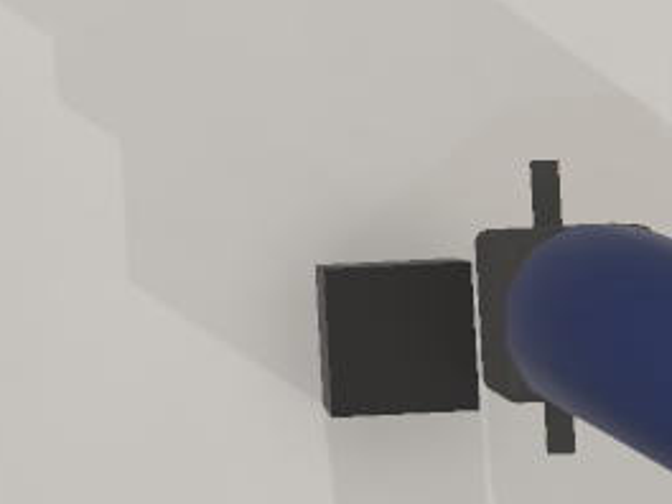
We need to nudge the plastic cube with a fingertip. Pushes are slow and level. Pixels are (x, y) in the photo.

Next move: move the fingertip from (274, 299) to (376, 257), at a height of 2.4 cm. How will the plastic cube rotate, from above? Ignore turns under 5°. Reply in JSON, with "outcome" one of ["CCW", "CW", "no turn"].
{"outcome": "CW"}
